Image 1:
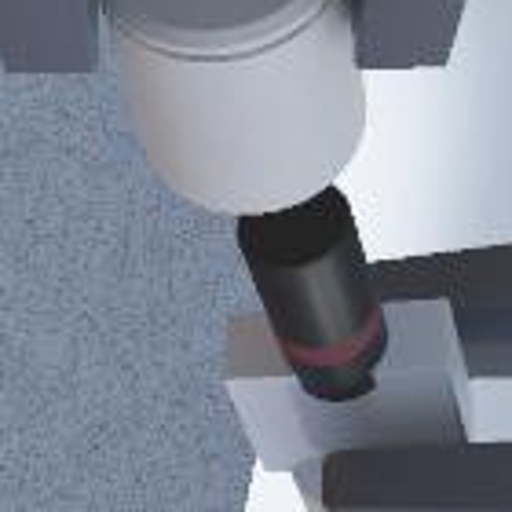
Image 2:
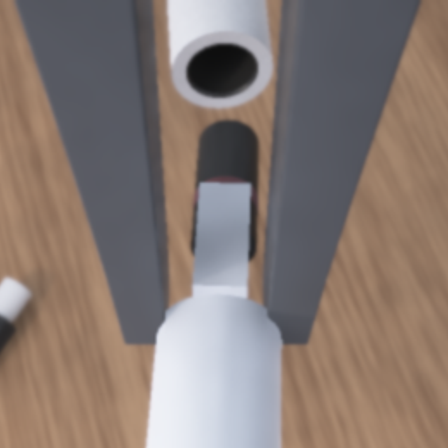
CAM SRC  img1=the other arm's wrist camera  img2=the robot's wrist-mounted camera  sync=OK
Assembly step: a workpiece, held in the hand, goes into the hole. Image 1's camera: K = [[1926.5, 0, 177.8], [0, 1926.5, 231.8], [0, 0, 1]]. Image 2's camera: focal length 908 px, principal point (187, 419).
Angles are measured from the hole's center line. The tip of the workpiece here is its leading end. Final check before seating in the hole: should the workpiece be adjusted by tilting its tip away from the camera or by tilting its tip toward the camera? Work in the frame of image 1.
It should be adjusted by tilting its tip 7.1° toward the camera.

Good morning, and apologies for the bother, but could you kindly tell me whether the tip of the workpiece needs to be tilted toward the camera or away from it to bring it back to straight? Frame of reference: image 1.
Toward

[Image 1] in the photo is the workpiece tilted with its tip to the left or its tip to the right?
left

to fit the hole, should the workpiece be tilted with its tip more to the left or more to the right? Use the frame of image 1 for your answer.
right

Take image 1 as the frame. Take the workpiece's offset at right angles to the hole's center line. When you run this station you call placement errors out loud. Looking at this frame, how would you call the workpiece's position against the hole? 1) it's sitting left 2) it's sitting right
2

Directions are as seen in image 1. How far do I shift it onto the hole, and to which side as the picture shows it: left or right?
1.6 mm to the left
